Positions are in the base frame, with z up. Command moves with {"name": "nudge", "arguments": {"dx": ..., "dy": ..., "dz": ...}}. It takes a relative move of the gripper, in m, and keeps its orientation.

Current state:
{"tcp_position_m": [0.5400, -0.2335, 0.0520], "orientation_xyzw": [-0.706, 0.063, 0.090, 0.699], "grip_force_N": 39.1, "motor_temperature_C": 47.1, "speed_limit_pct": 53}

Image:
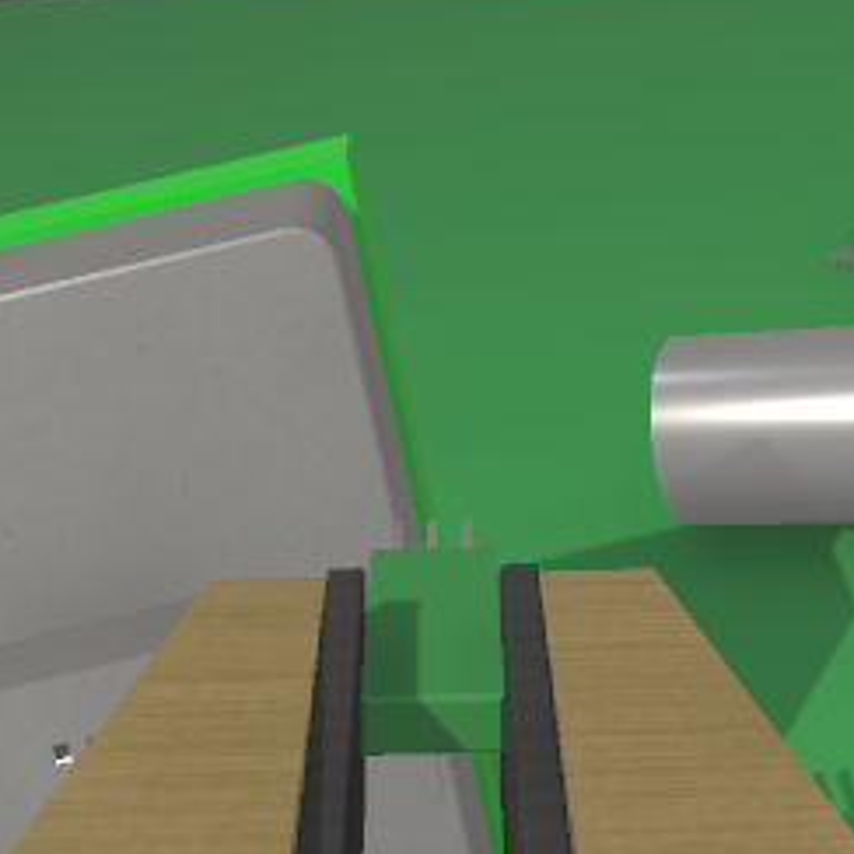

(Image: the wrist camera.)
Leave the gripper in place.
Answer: {"name": "nudge", "arguments": {"dx": 0.0000, "dy": 0.0000, "dz": 0.0000}}
